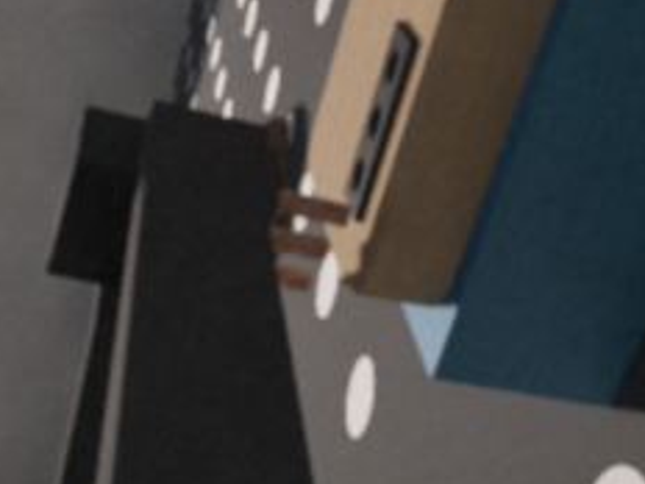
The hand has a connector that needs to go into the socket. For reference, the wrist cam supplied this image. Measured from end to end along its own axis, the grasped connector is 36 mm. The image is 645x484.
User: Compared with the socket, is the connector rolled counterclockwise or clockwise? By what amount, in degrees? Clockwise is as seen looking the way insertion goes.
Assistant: Clockwise, 26.3 deg
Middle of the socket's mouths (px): [374, 121]
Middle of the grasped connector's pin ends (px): [326, 250]
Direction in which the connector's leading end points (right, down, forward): [0.96, 0.21, 0.21]
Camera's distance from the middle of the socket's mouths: 15.0 cm
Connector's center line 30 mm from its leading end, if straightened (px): [108, 210]
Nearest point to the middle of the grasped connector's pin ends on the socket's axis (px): [357, 118]
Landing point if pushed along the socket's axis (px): [343, 253]
